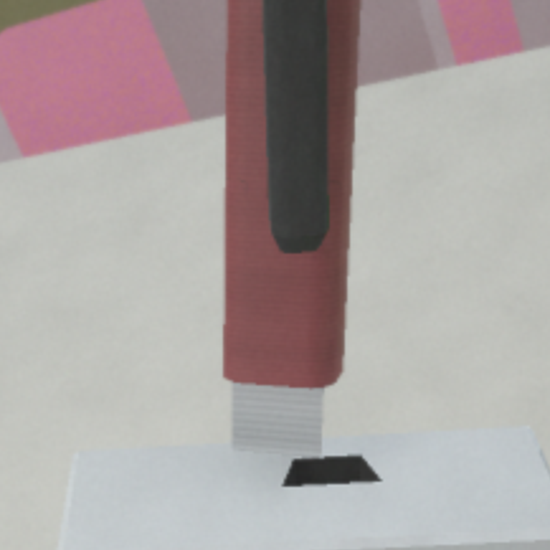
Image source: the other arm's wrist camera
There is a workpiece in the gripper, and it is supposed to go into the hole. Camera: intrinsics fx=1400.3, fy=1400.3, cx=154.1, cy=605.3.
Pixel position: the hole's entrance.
(329,470)
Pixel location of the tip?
(281,445)
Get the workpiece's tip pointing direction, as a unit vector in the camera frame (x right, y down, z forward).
[0.01, 0.90, 0.43]
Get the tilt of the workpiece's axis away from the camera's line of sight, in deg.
71°
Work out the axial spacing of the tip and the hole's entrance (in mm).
3 mm
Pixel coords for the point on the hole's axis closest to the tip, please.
(329,443)
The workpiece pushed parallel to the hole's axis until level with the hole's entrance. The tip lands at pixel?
(282,472)
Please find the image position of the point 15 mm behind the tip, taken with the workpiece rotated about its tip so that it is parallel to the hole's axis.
(276,282)
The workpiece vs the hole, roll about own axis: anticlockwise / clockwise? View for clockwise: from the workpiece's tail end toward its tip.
Clockwise
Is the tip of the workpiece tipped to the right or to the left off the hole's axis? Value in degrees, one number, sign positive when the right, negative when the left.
-3
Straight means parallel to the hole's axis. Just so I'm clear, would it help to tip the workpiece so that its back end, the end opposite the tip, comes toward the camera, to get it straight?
Yes
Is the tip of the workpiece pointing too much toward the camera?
Yes
